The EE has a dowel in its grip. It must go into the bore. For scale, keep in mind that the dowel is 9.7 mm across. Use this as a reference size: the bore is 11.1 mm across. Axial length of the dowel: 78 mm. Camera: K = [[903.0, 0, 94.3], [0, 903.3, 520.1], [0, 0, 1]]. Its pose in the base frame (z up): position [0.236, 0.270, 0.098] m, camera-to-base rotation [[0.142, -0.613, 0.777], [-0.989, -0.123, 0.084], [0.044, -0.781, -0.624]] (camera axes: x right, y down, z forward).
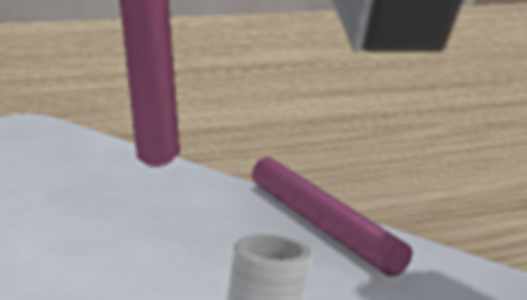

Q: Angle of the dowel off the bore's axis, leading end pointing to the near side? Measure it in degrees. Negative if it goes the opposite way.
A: -7

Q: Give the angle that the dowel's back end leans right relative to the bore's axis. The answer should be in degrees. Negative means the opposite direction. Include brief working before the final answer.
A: Leading end at (158,161)
20 mm back along its center line: (149,63)
If it were straight, that would be at (167,60)
The difference has a component of 16.4 px left
At about 4.92 px/mm, that's 16.4 / 4.92 = 3.3 mm
Its back end leans asin(3.3 / 20) = 9° that way, so its leading end points right
Answer: -9

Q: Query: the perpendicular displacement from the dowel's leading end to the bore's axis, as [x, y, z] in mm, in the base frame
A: [-35.6, -24.9, 0.0]

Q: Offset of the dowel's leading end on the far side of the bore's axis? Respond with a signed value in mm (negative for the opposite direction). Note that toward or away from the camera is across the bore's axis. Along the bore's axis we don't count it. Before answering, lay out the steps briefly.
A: Leading end at (158,161), bore at (273,247)
Gap along the axis ≈ 3.0 mm
Pushed straight in, it lands at (157,175)
Its miss has a component of 60.9 px to the far side
Scale that way ≈ 1.71 px/mm
Offset = 60.9 / 1.71 = 35.6 mm
Answer: +35.6

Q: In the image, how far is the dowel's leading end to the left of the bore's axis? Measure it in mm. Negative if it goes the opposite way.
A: +24.9

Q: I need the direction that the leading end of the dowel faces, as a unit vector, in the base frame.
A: [0.12, -0.17, -0.98]

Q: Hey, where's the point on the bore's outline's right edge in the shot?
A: (303,250)

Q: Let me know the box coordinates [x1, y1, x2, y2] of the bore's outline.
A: [243, 236, 303, 259]

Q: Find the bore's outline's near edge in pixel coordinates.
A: (273,259)

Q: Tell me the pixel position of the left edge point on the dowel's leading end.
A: (144,162)

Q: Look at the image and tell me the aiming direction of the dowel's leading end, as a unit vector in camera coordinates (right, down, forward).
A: [0.14, 0.71, 0.69]

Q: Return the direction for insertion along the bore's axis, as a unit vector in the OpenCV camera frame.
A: [-0.04, 0.78, 0.62]
